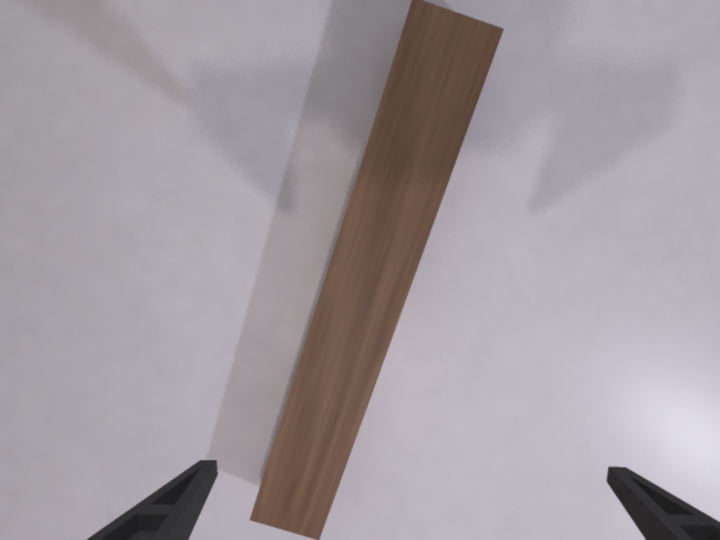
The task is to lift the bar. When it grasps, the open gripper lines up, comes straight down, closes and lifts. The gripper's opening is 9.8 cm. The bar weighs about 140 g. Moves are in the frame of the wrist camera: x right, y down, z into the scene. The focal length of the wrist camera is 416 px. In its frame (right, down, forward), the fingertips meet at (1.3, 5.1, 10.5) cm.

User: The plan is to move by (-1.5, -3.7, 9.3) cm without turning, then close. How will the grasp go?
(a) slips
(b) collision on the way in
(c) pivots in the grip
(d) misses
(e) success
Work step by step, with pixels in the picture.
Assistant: Open fingertips: (252, 298) and (458, 299)
Their height above the table: 1.5 cm
Way in: clear.
The fingers overlap it by 0.9 cm from their tips.
Width at the pads: 4.0 cm
Once gripped, the pads press on it about 15° from head-on.
Weight: about 140 g
Center of mass: (359, 300), 0.2 cm horizontally from the middle of where it's gripped
The pads can hold that.
Answer: e

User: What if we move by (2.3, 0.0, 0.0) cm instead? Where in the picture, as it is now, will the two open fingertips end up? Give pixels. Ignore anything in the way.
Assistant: (307, 467) and (699, 474)
